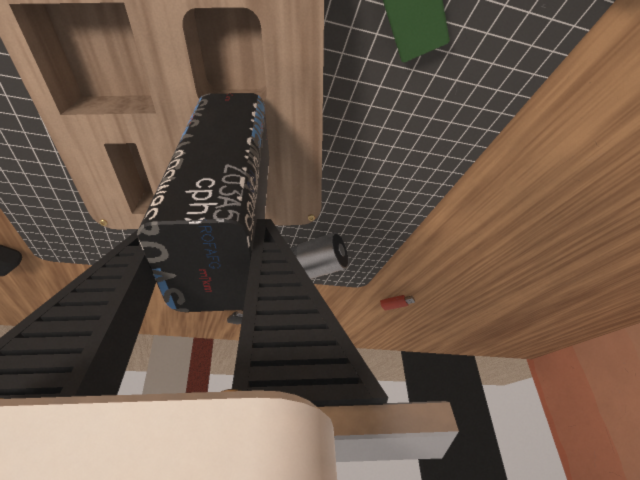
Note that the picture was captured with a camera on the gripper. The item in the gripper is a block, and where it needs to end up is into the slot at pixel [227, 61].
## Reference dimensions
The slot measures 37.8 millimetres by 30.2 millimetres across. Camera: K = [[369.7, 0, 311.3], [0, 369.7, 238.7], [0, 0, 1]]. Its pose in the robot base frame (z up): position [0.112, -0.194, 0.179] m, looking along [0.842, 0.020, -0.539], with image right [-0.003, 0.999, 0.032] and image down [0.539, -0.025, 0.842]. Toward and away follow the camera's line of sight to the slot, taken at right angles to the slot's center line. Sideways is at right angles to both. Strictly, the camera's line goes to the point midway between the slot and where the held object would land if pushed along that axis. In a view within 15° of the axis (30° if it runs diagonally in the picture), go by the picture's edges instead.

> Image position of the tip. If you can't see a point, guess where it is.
x=235, y=133

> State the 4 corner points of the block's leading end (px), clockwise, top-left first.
x=197, y=94, x=262, y=93, x=269, y=166, x=212, y=167

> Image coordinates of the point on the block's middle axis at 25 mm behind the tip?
x=229, y=161

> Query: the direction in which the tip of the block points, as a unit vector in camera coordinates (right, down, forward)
[-0.05, -0.66, 0.75]

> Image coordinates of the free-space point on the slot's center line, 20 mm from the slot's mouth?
x=219, y=77

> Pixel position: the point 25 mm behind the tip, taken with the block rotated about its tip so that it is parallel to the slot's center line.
x=227, y=160

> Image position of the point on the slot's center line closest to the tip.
x=224, y=66

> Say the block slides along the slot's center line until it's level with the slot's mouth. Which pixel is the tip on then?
x=237, y=127

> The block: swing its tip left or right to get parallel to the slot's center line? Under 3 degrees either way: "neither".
neither

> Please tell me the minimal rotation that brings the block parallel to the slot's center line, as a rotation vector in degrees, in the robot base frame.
[1, 0, 0]

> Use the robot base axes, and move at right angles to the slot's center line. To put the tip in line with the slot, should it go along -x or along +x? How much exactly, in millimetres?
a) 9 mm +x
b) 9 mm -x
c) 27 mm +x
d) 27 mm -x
d

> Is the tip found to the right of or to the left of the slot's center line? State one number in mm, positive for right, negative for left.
13

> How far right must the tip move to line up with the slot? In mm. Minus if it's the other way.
-13

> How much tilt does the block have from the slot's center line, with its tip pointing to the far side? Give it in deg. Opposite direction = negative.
0

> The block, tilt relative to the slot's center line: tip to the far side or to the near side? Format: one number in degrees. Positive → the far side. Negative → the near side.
0

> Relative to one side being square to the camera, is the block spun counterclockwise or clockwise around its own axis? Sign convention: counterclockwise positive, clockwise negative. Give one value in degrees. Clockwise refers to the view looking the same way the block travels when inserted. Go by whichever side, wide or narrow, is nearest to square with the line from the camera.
20

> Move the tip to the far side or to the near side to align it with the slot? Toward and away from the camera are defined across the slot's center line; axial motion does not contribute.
near side

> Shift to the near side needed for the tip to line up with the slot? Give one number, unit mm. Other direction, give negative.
25
